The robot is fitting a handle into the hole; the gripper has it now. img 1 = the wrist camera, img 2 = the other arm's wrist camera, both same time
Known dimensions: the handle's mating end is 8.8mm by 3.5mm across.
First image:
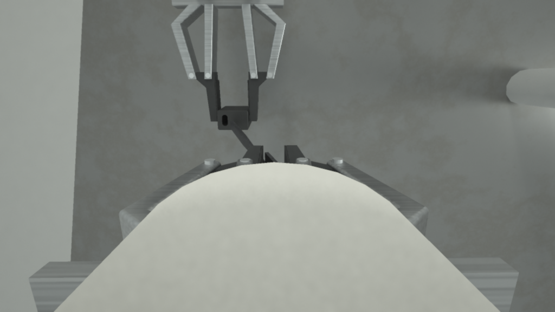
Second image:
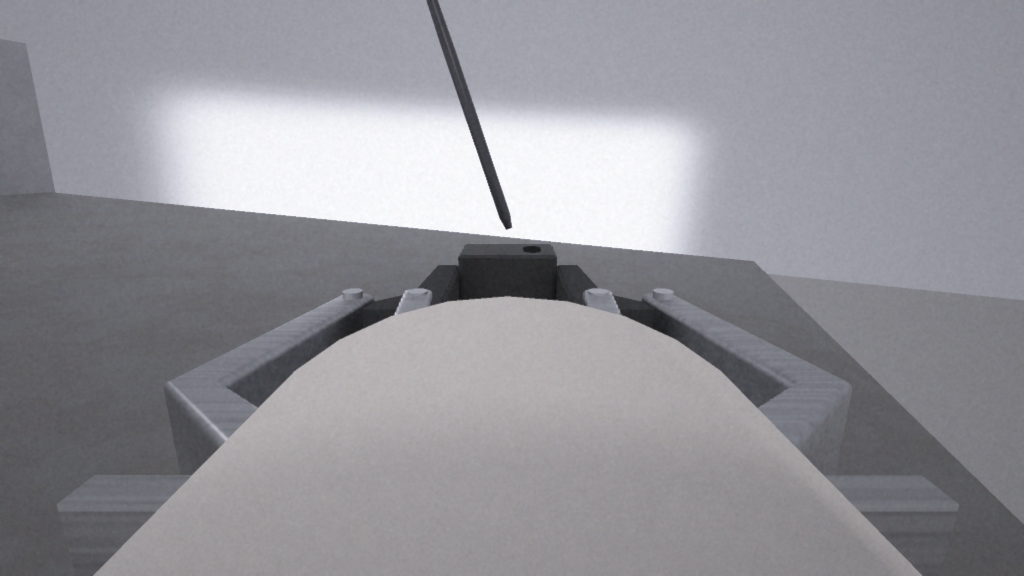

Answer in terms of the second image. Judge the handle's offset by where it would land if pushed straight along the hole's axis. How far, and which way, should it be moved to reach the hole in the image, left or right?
7.1 mm right

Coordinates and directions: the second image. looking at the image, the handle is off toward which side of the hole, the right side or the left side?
the left side

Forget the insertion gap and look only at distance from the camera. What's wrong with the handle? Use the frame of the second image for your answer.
Too far from the camera.

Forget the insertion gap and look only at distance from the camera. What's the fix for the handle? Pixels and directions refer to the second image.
Move it toward the camera.

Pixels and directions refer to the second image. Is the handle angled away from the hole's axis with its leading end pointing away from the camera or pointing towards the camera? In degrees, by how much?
Towards, 3.4°

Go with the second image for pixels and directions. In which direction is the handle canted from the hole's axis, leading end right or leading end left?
Right

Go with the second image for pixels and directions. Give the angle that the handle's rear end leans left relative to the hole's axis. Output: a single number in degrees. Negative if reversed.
+18.8
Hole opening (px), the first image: x=224, y=120
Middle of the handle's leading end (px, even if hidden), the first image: x=231, y=124
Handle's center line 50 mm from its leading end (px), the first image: x=243, y=138
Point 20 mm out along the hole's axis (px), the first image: x=220, y=124
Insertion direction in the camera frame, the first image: [-0.01, -0.28, 0.96]
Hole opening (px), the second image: x=532, y=249
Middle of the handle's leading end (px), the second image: x=509, y=228
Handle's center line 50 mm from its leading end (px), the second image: x=454, y=65
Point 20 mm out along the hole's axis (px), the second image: x=532, y=183
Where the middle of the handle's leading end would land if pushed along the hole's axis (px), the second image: x=509, y=247
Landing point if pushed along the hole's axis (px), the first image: x=232, y=123

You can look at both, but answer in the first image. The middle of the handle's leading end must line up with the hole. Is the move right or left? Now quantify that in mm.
Left, 7.1 mm

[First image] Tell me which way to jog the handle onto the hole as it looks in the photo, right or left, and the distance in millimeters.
Left, 7.1 millimeters

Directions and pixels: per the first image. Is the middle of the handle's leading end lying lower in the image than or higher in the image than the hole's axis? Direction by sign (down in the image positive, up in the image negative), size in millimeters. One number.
+2.5

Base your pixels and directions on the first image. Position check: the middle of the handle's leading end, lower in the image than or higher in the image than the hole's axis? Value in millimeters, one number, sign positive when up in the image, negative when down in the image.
-2.5

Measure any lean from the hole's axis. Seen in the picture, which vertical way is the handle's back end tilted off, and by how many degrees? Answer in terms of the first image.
Down, 3.6°
